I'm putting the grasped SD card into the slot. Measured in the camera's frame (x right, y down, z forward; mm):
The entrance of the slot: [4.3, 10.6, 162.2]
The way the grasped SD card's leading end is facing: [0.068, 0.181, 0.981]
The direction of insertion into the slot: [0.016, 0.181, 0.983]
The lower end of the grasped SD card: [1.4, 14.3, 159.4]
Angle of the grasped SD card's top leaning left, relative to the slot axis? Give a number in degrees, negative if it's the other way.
3
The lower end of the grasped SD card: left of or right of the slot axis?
Left
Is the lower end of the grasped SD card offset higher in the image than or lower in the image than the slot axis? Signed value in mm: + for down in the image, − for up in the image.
4.1
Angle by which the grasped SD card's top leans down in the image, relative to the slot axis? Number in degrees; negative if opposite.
0
